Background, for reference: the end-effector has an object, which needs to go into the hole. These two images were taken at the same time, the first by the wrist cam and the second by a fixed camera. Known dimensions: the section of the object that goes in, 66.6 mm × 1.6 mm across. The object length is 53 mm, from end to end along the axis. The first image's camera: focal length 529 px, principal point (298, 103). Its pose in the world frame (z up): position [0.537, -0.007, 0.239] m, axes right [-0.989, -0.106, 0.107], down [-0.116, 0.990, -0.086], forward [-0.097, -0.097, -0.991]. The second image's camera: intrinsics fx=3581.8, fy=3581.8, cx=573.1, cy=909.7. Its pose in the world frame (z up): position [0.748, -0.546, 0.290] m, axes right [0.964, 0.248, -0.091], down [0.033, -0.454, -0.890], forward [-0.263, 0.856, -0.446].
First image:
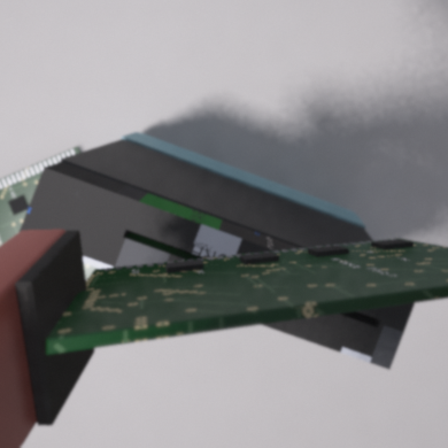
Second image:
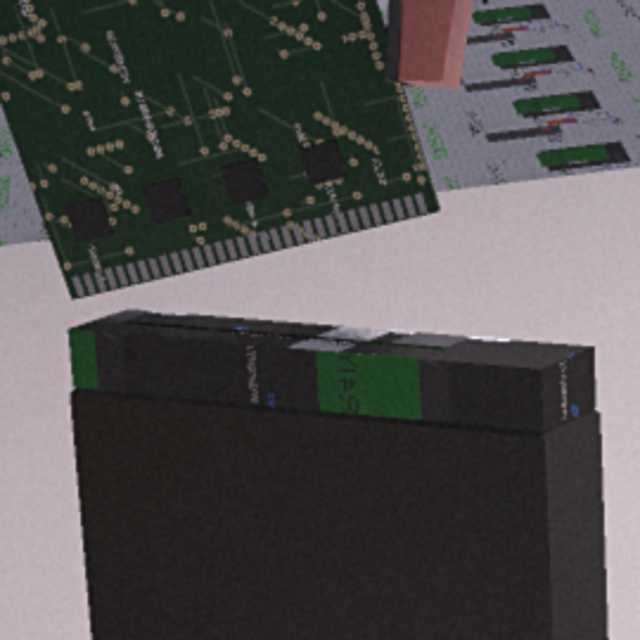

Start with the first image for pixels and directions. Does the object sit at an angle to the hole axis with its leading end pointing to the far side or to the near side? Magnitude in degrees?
11° to the far side
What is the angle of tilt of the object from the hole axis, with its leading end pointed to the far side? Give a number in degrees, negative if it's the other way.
11
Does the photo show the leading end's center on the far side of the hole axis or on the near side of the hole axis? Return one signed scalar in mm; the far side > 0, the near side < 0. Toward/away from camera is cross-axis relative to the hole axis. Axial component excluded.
-10.8
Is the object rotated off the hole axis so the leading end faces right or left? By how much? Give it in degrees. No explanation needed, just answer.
12° left
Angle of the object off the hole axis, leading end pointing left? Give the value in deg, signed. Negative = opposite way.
12
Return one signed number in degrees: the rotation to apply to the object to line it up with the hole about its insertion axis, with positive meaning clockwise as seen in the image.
23
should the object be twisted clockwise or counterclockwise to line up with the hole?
clockwise
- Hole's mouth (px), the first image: (254, 279)
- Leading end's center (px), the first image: (259, 256)
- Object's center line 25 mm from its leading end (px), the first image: (288, 272)
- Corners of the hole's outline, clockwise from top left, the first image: (129, 230), (377, 319), (374, 326), (125, 238)
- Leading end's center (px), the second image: (254, 255)
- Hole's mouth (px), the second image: (282, 335)
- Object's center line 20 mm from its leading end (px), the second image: (217, 145)
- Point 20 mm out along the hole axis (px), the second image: (274, 220)
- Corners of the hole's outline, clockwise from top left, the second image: (126, 323), (133, 321), (445, 347), (439, 349)
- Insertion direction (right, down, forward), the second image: [0.04, 0.93, 0.36]
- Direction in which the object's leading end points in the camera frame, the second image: [0.27, 0.84, 0.48]
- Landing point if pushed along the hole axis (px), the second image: (261, 348)
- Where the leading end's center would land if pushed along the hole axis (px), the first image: (259, 236)
